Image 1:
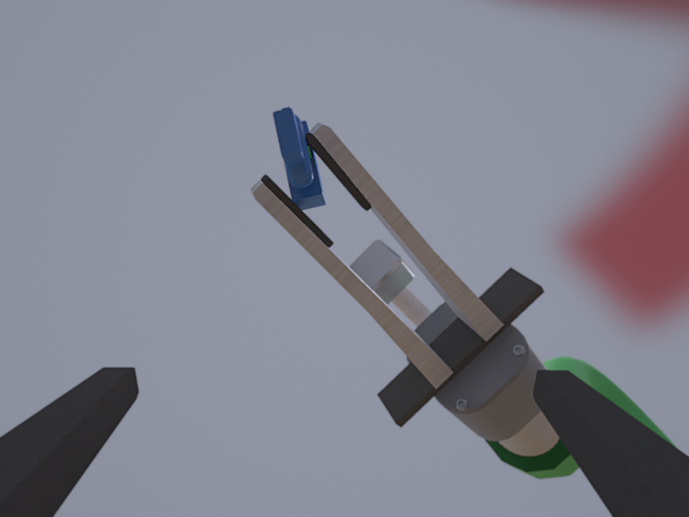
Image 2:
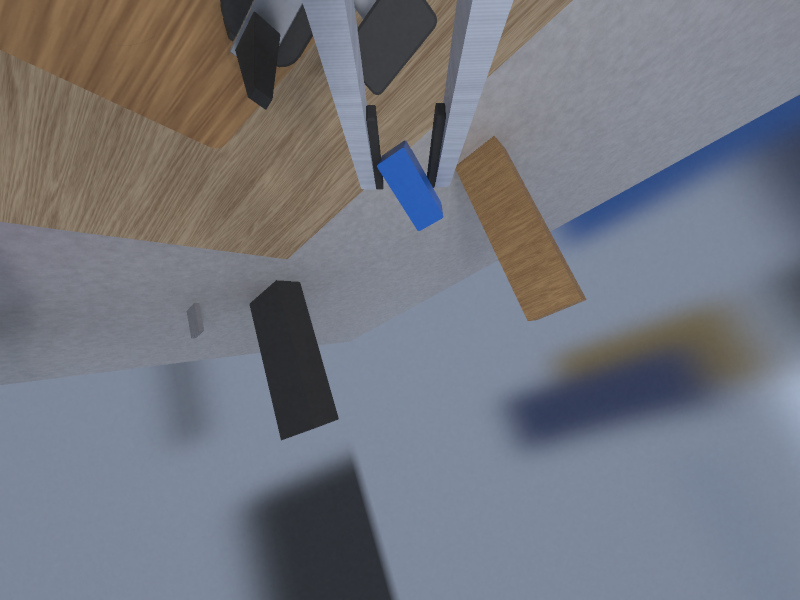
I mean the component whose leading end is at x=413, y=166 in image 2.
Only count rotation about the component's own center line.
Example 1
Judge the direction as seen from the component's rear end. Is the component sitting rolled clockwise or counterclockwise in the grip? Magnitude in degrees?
Counterclockwise, 31.0°

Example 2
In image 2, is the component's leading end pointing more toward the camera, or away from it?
Away

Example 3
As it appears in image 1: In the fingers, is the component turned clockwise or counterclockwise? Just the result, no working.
Clockwise

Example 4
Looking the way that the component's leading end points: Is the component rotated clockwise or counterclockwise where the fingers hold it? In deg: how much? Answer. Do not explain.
Counterclockwise, 31.0°

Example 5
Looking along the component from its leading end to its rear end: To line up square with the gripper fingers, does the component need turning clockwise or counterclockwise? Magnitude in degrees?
Counterclockwise, 31.0°
